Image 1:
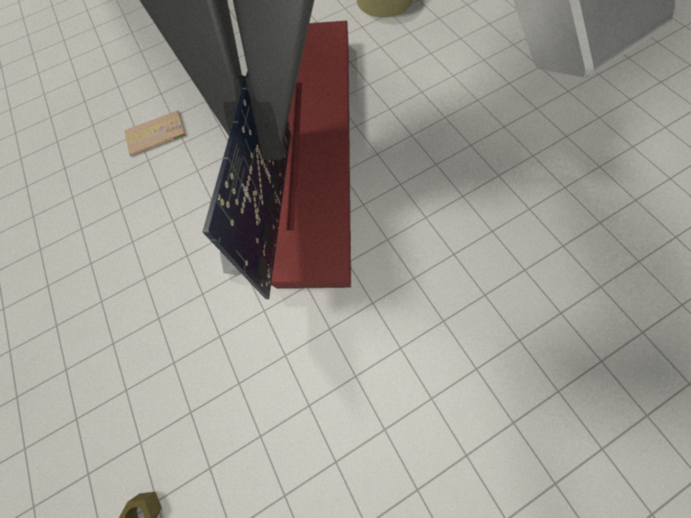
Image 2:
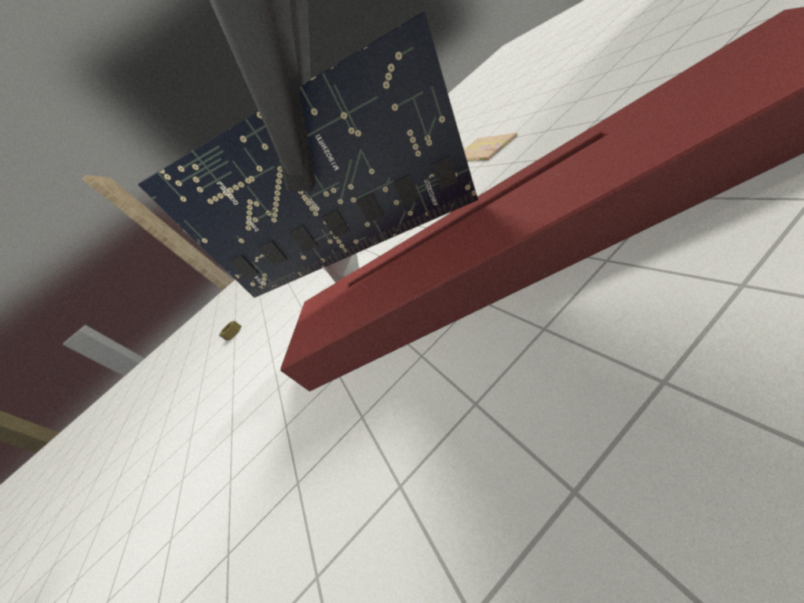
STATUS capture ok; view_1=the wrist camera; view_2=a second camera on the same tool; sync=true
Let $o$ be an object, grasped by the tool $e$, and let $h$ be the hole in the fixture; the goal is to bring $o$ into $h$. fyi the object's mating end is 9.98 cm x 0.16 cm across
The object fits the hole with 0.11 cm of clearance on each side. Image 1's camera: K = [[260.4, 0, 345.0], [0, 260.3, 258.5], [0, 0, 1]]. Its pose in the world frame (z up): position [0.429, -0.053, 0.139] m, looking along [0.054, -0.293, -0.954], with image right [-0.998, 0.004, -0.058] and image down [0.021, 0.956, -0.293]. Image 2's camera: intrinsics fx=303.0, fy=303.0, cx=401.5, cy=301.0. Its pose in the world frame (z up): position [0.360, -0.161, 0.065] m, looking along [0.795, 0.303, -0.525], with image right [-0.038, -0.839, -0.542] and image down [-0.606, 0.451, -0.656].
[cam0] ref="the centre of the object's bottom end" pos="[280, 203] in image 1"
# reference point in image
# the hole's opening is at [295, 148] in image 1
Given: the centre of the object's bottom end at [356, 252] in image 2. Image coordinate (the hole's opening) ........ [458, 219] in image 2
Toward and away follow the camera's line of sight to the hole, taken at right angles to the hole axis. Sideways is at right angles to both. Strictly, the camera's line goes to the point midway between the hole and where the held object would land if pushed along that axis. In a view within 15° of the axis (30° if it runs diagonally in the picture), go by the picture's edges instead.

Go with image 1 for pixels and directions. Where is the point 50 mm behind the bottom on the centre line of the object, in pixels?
[246, 107]

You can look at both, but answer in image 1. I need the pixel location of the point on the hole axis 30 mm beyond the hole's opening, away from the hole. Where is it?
[279, 103]

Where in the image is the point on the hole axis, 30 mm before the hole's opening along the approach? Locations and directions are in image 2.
[415, 142]

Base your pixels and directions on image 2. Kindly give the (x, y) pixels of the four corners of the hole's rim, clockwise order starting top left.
[349, 281], [599, 132], [606, 134], [348, 287]

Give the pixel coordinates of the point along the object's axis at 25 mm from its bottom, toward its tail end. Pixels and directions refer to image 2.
[320, 196]

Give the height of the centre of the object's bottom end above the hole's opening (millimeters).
8.7 mm

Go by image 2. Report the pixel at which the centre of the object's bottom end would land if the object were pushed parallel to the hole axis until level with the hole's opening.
[369, 268]

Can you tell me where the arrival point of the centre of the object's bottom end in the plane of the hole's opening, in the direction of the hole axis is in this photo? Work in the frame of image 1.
[285, 211]

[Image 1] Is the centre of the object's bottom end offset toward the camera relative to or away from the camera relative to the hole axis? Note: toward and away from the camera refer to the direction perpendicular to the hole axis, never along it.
toward

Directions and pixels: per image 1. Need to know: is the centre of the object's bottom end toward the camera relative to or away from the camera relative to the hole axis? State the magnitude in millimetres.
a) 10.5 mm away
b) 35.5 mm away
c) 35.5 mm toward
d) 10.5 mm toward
c

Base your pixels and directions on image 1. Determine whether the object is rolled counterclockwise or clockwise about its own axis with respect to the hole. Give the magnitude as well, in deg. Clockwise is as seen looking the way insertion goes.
0°

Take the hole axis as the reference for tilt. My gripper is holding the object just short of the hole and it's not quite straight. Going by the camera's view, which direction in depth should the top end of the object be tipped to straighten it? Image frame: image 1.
Toward the camera

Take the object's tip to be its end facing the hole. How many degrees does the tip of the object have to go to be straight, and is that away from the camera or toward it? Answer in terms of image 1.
7°, away from the camera

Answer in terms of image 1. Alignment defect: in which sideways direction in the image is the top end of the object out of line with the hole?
Right

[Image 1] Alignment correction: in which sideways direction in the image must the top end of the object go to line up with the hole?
Left

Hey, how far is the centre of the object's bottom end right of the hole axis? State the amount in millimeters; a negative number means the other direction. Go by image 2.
-38.6

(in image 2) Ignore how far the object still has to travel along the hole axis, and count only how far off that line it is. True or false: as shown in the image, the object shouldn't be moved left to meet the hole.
True
